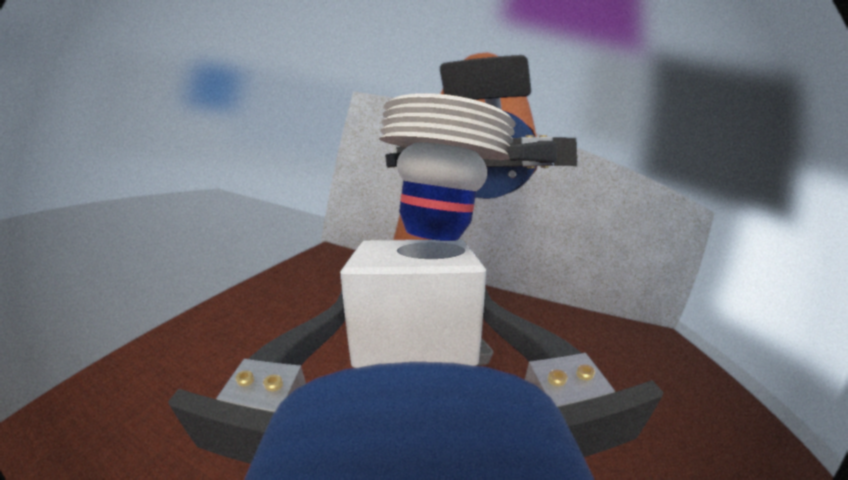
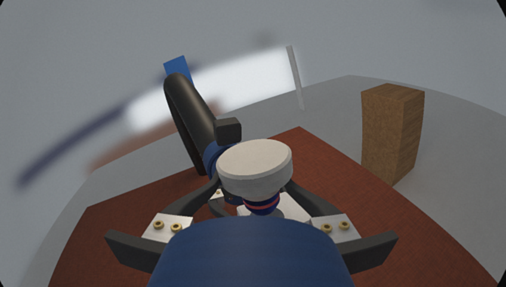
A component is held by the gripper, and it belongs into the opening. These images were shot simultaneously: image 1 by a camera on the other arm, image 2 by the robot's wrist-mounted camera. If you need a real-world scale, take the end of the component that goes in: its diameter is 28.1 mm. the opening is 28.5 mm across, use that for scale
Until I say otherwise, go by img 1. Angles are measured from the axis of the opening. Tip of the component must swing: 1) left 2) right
2
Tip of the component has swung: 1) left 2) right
1
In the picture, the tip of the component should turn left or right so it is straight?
right
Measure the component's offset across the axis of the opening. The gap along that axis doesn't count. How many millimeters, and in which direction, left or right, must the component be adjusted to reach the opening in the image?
1 mm, left
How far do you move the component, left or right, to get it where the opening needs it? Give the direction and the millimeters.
1 mm left
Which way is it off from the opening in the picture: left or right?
Right
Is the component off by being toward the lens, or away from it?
Toward the lens, 6 mm.
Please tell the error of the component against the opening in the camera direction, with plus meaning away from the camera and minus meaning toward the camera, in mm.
-6 mm
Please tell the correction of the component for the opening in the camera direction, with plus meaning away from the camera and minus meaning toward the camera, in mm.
+6 mm
